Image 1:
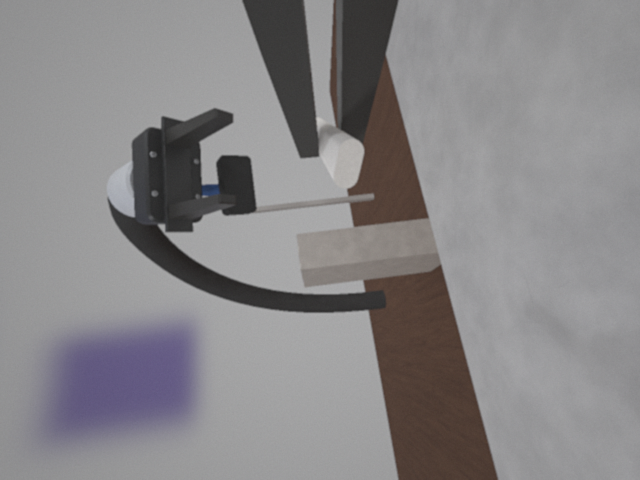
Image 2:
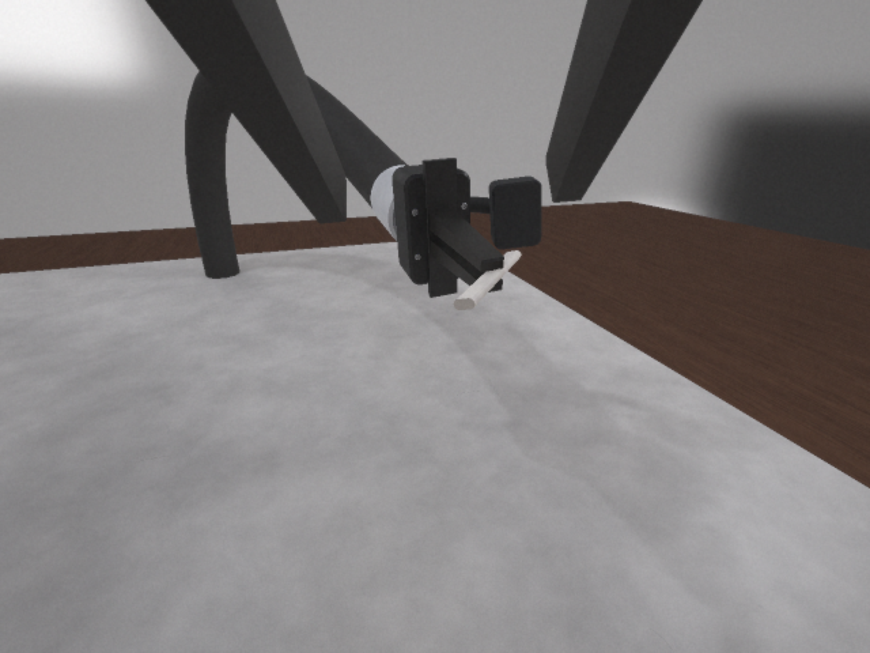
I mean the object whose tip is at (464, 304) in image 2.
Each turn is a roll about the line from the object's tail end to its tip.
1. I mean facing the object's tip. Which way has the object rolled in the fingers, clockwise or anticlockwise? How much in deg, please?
16° anticlockwise
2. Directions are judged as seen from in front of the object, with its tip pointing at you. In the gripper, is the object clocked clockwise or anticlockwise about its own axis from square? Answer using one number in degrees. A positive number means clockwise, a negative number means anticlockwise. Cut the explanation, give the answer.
-16
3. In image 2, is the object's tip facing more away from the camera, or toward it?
Toward
